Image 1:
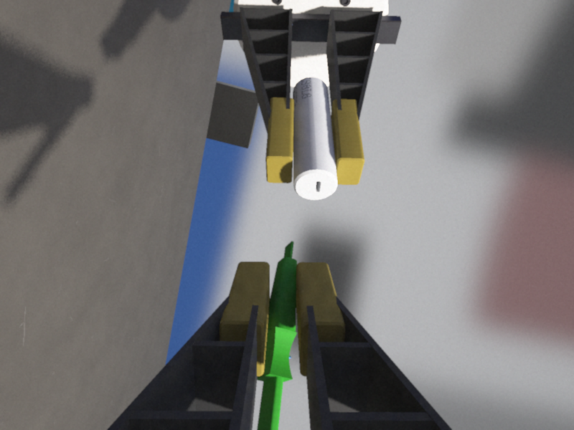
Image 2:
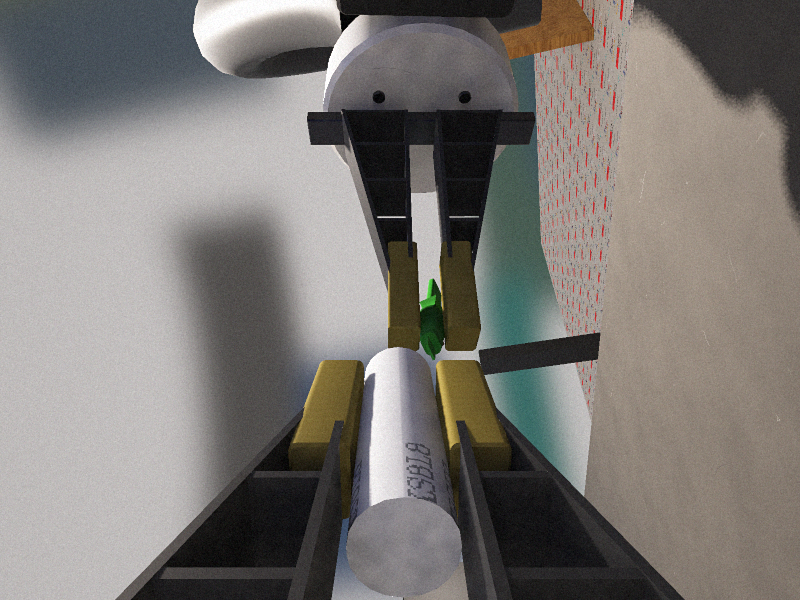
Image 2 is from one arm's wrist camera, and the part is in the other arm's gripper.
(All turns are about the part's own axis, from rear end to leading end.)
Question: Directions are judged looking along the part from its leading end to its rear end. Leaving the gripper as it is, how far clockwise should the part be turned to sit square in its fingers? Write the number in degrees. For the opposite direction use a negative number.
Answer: 25.7
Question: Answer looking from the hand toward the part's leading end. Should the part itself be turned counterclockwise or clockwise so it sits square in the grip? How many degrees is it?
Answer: Counterclockwise, 25.7°
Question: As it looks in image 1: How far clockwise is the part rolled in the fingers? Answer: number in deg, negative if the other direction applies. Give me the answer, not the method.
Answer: 25.7
